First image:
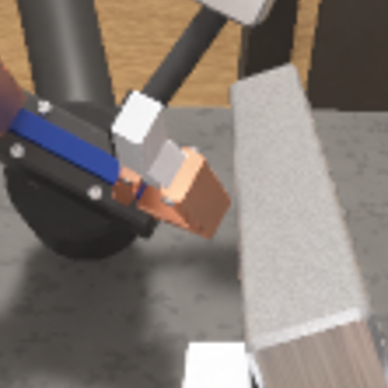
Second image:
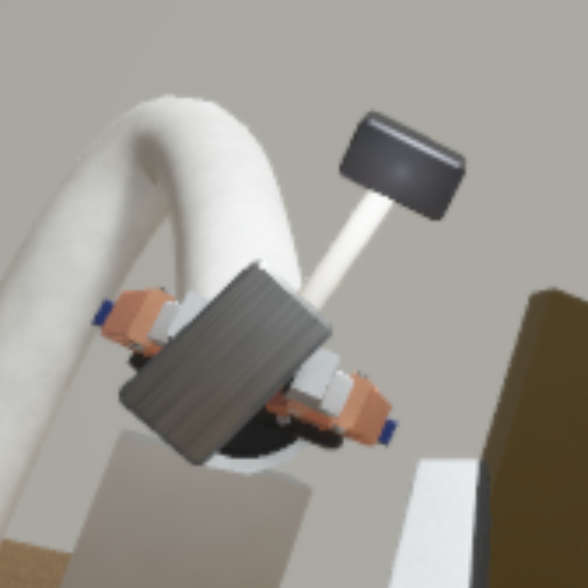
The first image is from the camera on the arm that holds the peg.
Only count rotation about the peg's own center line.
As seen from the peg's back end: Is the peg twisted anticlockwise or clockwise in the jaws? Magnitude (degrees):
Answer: Anticlockwise, 19 deg
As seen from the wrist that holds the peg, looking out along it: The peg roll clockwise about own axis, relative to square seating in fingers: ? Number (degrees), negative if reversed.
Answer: -19
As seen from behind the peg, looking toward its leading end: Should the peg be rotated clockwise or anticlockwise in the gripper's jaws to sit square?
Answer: Clockwise
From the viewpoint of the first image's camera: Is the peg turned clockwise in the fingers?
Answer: No
